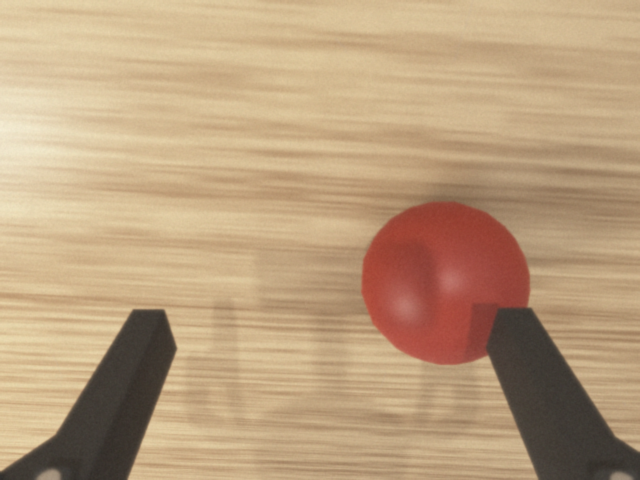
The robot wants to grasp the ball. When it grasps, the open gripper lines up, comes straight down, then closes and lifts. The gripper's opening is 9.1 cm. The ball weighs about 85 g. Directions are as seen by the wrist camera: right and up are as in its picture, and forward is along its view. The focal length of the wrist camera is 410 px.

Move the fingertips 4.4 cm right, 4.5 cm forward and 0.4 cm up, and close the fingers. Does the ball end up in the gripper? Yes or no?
Yes

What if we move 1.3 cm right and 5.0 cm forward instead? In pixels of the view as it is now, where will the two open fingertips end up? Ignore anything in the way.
(247, 303) and (470, 302)

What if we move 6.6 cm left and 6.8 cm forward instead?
(78, 297) and (279, 296)

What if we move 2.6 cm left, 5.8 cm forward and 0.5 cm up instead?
(160, 289) and (373, 288)

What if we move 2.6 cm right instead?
(260, 330) and (581, 329)

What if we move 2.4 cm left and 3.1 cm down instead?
(87, 438) and (406, 439)

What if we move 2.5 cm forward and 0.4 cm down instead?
(197, 326) and (460, 325)

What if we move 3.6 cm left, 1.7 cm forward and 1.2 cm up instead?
(80, 282) and (358, 281)
